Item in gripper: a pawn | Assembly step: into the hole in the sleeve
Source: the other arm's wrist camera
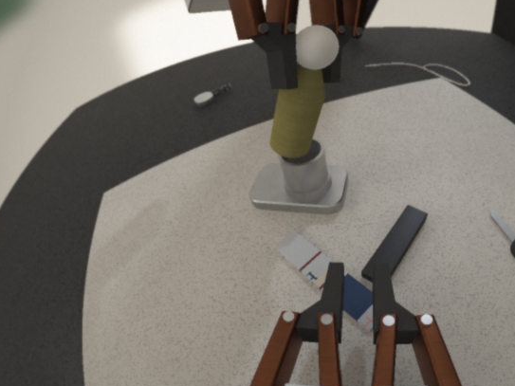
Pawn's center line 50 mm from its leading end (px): (306, 76)
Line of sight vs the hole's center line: 53.8 deg
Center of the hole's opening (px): (300, 150)
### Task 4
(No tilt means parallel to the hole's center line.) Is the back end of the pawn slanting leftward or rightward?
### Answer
It slants rightward.
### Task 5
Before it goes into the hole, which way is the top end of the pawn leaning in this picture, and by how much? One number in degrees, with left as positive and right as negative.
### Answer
-20.1°
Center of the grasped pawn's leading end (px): (289, 144)
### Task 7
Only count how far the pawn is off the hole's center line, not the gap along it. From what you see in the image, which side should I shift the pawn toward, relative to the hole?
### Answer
The right
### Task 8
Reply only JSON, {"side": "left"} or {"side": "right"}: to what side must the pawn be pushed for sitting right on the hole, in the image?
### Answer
{"side": "right"}
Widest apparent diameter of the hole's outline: 41 px
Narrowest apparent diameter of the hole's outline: 24 px
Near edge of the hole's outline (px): (304, 162)
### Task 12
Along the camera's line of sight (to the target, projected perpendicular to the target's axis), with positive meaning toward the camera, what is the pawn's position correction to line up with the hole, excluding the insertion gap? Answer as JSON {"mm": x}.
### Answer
{"mm": -3.2}
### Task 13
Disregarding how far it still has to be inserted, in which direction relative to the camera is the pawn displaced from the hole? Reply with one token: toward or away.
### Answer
toward
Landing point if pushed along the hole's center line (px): (292, 155)
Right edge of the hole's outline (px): (320, 145)
